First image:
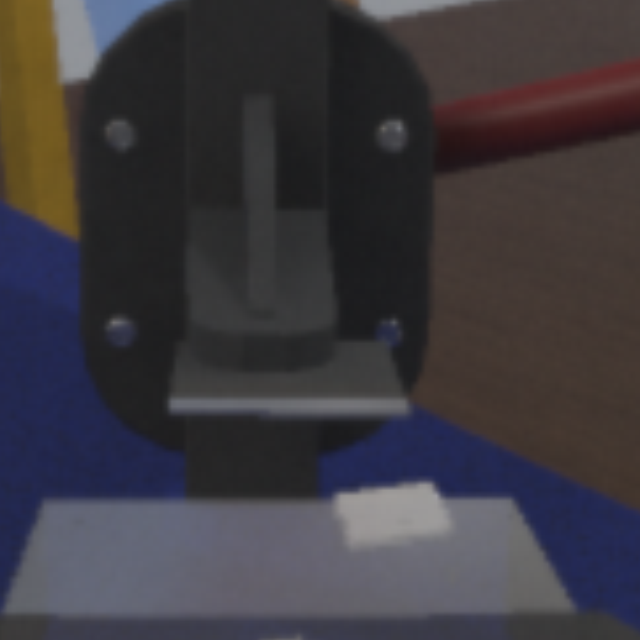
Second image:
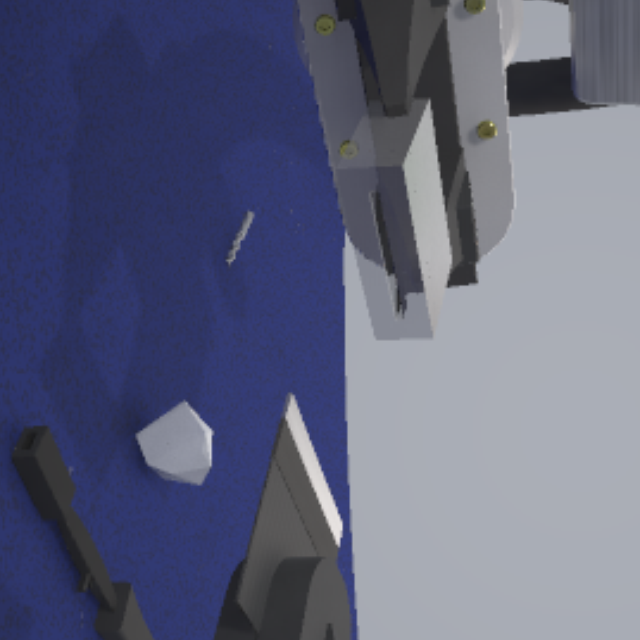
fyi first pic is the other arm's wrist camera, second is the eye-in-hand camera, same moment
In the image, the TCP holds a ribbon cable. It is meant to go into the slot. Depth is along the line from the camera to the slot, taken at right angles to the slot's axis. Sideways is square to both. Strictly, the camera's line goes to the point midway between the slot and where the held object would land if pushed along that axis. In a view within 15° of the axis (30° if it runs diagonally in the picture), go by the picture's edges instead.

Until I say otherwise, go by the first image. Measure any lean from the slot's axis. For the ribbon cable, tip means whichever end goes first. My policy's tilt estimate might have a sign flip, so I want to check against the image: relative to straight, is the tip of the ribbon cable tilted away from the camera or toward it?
The tip is tilted away from the camera.

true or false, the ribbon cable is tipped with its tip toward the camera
false

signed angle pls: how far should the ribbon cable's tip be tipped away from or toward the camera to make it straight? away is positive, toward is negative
-3.2°

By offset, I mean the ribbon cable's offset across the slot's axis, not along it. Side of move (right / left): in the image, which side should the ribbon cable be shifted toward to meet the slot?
Left

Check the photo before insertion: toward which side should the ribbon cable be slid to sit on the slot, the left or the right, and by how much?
The left, 2.7 mm
